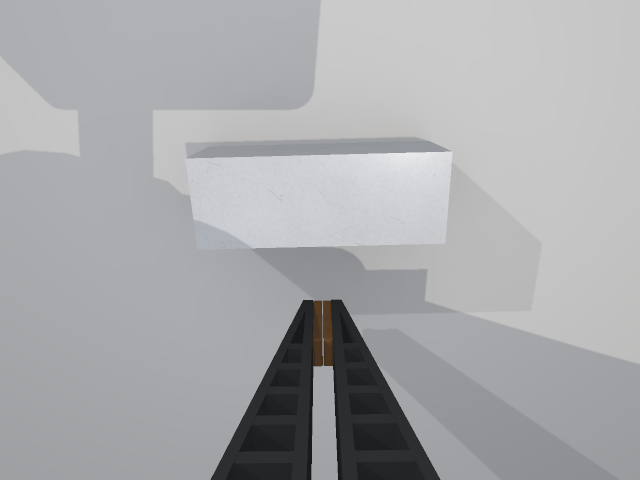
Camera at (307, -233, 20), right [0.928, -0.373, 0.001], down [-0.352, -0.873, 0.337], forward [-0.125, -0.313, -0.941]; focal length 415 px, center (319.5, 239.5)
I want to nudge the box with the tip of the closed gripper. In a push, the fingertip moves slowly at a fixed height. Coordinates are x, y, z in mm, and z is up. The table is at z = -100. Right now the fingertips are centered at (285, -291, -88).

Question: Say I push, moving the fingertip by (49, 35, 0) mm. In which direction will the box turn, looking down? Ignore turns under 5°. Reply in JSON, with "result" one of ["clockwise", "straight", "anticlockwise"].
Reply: {"result": "anticlockwise"}
